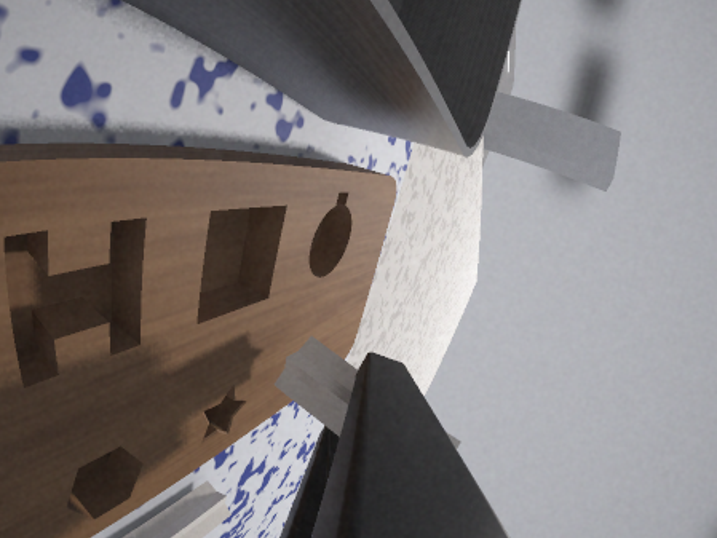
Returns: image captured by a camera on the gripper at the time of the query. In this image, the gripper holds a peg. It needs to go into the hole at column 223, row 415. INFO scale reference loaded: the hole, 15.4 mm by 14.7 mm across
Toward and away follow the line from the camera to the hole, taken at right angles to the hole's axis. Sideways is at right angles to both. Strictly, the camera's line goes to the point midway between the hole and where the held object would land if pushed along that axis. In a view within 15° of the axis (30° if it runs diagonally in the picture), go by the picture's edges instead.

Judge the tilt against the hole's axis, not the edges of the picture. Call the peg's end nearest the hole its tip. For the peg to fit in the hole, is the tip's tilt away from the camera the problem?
No
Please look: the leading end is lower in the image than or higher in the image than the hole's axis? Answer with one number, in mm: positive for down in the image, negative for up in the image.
-21
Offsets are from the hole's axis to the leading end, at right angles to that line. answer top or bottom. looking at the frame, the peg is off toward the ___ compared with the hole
top
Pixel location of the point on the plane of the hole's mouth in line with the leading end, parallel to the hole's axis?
(271, 347)
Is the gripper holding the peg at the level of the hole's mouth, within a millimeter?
no
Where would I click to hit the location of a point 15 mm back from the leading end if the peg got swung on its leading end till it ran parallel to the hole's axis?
(348, 390)
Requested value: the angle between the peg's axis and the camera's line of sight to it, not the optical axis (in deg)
73 deg
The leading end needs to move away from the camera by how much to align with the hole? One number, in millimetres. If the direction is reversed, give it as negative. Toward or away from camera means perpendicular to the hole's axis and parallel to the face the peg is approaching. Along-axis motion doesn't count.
-2
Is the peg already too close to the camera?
No
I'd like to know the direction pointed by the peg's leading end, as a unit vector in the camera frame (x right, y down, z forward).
[-0.79, -0.53, 0.32]
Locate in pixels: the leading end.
(295, 361)
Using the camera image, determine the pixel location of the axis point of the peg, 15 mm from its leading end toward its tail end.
(344, 399)
